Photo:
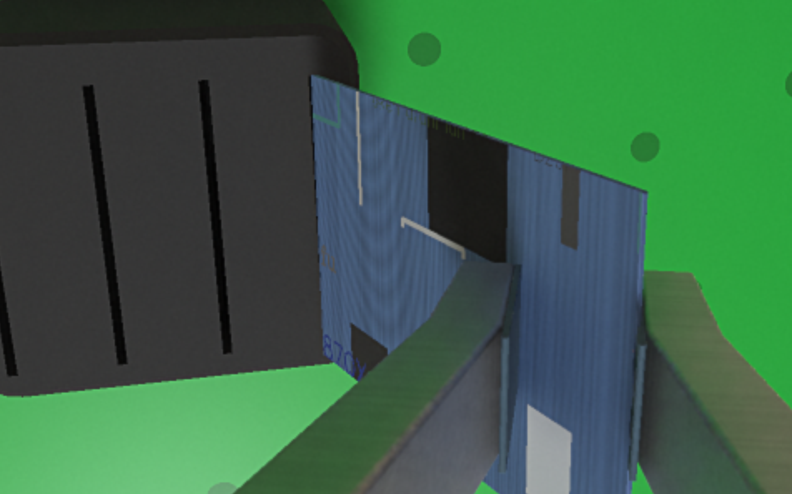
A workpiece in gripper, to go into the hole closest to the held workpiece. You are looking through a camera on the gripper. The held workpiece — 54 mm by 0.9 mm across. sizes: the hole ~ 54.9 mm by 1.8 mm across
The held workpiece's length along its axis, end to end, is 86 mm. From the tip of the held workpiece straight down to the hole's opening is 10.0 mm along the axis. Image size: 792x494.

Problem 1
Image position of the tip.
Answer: x=319, y=219

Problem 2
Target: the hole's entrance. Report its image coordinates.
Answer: x=321, y=215

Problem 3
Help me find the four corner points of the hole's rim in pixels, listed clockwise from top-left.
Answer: x=308, y=78, x=318, y=77, x=332, y=340, x=323, y=341

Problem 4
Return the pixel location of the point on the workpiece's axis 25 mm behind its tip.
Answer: x=386, y=259

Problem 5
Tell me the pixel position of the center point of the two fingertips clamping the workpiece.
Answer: x=574, y=328

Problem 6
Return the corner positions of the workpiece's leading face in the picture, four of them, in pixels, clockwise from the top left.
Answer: x=310, y=82, x=315, y=82, x=327, y=346, x=322, y=347

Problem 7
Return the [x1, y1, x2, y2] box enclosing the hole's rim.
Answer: [308, 77, 332, 341]

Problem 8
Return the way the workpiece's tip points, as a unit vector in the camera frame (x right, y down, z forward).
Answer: [-0.59, -0.25, 0.77]

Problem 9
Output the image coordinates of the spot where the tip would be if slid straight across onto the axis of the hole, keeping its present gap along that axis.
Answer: x=325, y=232

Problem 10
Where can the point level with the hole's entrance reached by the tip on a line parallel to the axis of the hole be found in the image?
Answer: x=315, y=202

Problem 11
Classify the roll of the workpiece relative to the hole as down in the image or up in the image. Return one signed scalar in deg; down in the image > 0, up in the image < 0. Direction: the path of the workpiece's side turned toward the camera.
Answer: -1

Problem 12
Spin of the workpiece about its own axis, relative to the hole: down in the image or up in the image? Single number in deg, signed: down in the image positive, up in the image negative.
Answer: -1

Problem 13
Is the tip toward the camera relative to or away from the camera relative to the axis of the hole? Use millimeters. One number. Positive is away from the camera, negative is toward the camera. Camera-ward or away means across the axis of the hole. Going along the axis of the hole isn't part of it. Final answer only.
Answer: -2.7

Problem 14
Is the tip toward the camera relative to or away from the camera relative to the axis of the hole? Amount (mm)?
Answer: toward, 2.7 mm

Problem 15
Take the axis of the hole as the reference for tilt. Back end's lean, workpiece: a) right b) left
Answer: a

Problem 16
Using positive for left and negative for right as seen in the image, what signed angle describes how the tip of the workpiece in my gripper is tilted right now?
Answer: 21°
